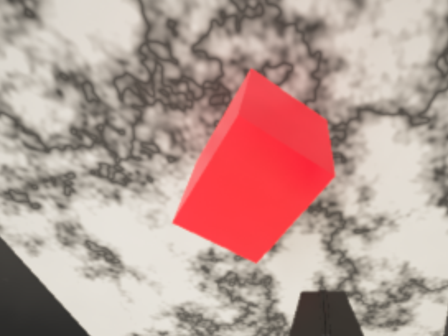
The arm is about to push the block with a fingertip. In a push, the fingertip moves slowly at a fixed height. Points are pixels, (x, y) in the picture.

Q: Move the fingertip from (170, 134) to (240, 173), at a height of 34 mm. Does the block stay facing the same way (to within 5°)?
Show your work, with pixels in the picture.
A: In the picture, it goes mostly right.
The center of mass is at (254, 168). Projected to the push's height, it's at (252, 179).
The push's line passes through the center of mass.
Pushing right, through the center of mass, slides it with almost no turn.
Answer: Yes
